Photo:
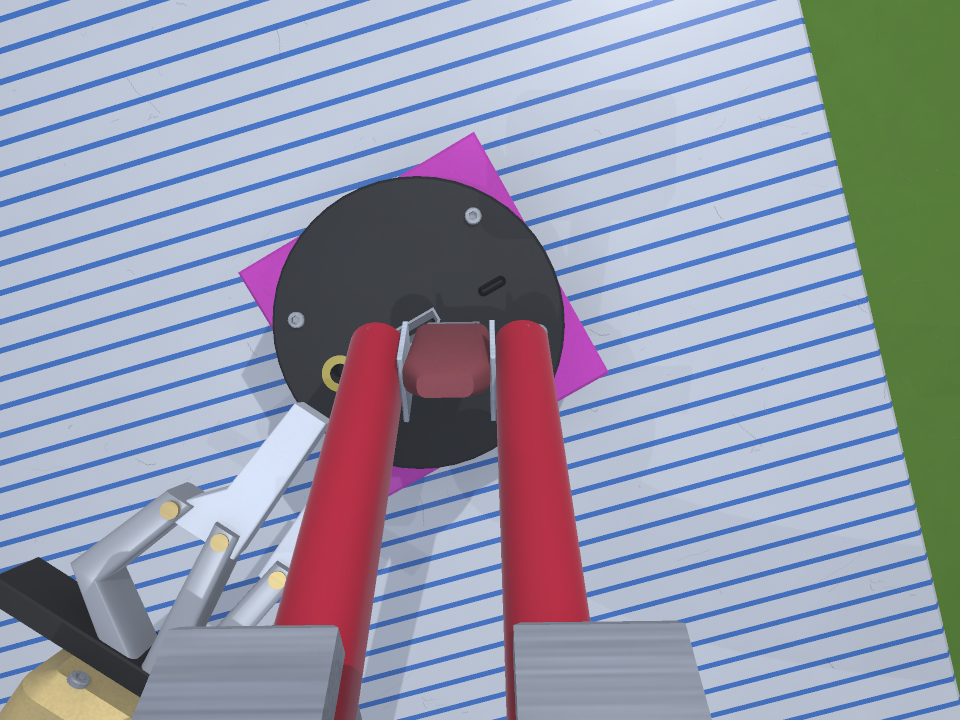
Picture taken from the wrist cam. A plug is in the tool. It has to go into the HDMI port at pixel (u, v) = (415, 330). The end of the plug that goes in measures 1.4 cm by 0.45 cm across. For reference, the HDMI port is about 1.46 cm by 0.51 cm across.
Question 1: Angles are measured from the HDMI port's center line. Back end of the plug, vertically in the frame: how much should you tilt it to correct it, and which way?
12°, up

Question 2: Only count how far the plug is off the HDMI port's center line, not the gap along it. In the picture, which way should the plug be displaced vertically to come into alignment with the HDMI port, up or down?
Down

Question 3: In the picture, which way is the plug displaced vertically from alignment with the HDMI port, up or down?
Up

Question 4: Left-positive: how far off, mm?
-12.2 mm

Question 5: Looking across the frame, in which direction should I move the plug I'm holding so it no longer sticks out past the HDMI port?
To the left.

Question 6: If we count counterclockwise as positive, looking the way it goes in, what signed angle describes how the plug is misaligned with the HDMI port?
-29°

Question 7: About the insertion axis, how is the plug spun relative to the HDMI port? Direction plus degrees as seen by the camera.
CW 29°

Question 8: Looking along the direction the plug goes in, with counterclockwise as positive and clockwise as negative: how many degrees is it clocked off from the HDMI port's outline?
-29°
